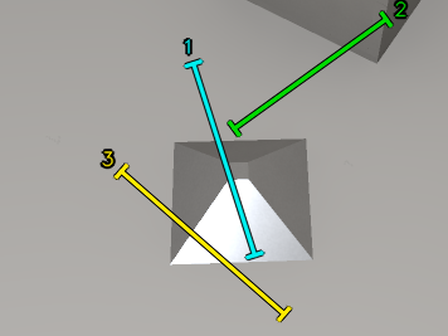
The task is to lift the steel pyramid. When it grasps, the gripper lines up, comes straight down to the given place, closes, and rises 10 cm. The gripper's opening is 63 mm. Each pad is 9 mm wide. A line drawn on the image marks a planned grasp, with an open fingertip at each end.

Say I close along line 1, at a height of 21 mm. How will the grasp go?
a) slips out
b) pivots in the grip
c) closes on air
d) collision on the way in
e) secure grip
c
